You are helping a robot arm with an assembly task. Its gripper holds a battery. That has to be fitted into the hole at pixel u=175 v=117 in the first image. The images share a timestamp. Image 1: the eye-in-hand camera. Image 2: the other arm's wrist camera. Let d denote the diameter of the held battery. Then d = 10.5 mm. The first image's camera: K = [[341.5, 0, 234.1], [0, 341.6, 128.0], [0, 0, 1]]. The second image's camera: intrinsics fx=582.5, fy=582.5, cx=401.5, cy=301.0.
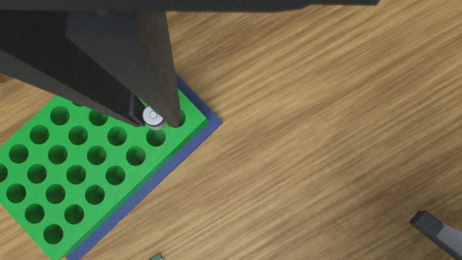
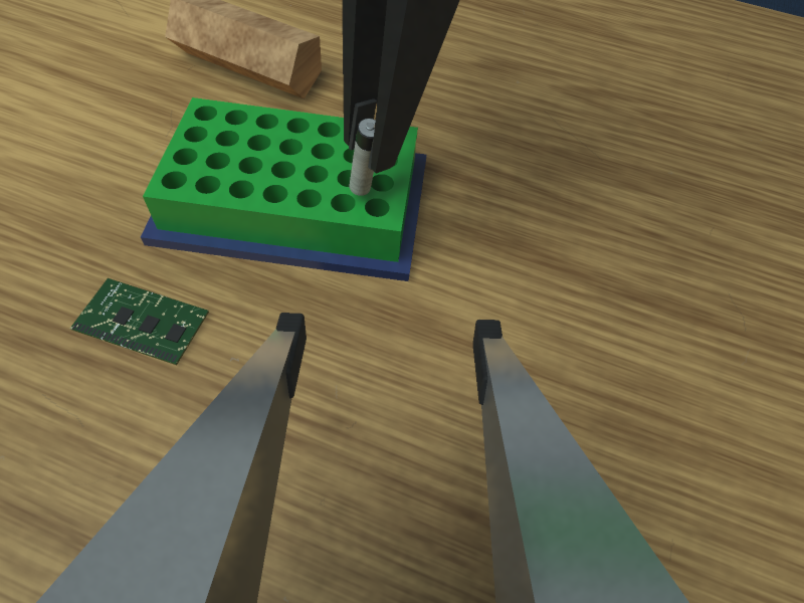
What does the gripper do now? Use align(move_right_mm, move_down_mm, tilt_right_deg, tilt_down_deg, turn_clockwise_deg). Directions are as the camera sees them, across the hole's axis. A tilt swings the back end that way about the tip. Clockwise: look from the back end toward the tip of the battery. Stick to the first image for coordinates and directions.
align(10.4, -3.0, -11, -1, 0)
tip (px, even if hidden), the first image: (156, 121)
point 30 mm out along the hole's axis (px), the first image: (166, 112)
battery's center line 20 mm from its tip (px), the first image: (155, 119)
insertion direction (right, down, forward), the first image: [0.00, 0.07, 1.00]
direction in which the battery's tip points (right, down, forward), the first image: [-0.19, 0.05, 0.98]
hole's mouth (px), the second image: (377, 207)
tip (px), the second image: (359, 187)
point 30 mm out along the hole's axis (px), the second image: (378, 162)
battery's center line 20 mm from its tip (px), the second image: (364, 162)
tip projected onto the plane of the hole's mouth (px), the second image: (359, 197)
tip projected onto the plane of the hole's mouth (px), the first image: (159, 122)
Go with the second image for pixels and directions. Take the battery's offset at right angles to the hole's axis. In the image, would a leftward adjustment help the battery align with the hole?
No
